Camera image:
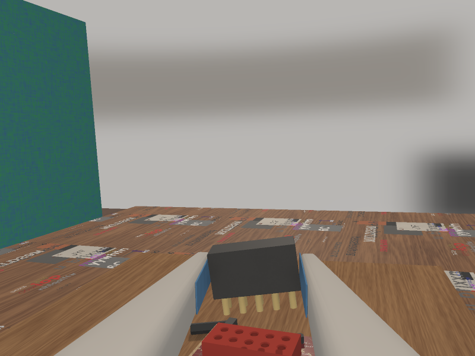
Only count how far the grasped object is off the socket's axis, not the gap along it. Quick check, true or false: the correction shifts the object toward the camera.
True
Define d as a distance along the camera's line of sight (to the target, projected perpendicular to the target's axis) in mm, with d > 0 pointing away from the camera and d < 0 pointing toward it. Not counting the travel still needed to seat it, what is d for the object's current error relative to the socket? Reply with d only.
2.3
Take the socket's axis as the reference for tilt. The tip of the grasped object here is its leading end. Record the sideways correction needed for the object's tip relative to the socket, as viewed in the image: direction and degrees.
Left, 5°
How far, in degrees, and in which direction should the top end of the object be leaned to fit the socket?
5° to the right
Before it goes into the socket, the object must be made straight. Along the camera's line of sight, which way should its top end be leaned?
Toward the camera
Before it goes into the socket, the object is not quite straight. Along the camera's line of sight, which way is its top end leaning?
Away from the camera
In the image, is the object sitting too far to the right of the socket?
Yes
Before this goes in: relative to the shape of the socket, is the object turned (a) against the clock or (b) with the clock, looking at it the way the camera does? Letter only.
a
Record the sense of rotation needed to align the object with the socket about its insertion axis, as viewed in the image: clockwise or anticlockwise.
clockwise
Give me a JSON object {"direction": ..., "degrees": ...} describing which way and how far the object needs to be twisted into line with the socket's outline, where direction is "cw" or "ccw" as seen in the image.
{"direction": "cw", "degrees": 16}
